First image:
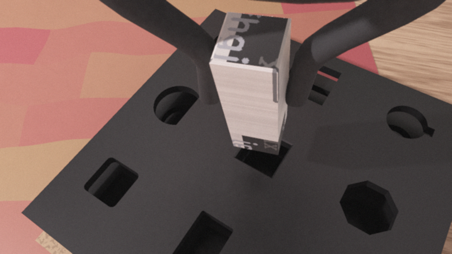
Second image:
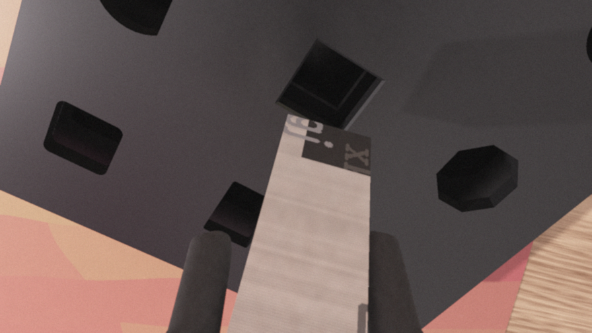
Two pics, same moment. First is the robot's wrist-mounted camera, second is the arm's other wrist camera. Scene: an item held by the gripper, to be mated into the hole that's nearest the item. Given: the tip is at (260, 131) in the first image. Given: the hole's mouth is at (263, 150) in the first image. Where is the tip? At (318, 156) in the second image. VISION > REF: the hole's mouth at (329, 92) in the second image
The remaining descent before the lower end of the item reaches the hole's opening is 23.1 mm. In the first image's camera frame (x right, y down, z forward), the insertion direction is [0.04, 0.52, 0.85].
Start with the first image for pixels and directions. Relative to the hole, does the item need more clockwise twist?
Yes.
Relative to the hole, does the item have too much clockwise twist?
No.
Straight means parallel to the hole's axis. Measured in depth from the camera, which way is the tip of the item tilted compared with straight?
Away from the camera
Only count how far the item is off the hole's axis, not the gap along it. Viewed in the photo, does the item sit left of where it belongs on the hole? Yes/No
Yes
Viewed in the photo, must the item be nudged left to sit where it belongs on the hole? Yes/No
No
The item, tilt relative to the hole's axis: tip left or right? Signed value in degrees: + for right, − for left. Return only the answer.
+5
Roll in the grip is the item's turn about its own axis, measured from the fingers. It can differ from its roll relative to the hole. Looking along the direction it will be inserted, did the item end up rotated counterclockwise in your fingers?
No
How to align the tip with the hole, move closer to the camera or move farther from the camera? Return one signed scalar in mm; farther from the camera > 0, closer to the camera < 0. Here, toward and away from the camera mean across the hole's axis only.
+4.1
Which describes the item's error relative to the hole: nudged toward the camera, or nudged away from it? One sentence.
It's nudged toward the camera.
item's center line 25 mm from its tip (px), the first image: (257, 97)
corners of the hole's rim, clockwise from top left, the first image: (256, 126), (291, 144), (271, 176), (235, 156)
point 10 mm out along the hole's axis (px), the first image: (264, 139)
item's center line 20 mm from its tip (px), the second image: (306, 227)
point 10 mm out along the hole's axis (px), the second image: (329, 110)
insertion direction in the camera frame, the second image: [0.05, -0.55, 0.83]
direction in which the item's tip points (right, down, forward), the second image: [0.14, -0.63, 0.77]
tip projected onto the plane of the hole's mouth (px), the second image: (318, 106)
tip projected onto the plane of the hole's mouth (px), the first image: (258, 158)
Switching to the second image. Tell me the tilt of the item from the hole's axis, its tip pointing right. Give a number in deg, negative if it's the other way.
+6
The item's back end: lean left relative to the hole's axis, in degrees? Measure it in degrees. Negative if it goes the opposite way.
+6
